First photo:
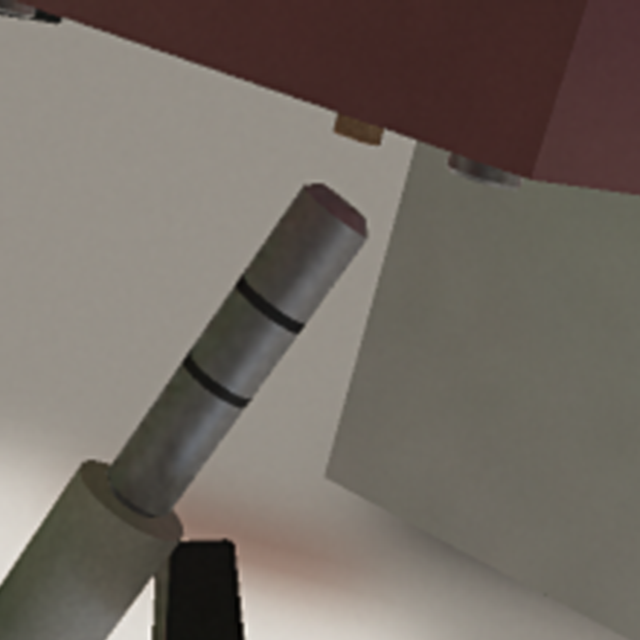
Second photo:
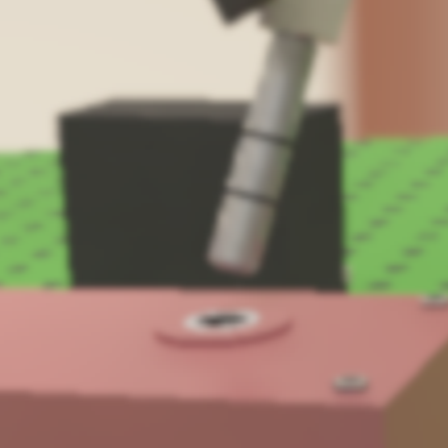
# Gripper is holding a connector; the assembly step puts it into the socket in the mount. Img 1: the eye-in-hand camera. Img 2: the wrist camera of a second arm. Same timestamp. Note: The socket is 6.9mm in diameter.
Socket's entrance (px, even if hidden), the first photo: (377, 109)
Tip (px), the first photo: (343, 201)
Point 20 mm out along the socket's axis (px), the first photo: (311, 365)
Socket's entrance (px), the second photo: (221, 320)
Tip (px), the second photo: (231, 269)
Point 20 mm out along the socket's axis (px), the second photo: (213, 167)
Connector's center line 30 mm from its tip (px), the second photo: (296, 35)
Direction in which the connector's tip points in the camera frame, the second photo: [-0.24, 0.94, 0.23]
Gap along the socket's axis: 7 mm
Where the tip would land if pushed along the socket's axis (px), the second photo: (233, 321)
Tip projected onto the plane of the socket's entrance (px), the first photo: (367, 107)

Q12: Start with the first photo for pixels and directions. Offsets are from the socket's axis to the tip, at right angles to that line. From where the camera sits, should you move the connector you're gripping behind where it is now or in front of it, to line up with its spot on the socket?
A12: Behind

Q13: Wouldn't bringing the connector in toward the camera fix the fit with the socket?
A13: No

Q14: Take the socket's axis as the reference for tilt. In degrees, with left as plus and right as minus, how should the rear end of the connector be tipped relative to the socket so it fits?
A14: -22°

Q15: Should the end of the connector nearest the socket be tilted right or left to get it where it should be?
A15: left
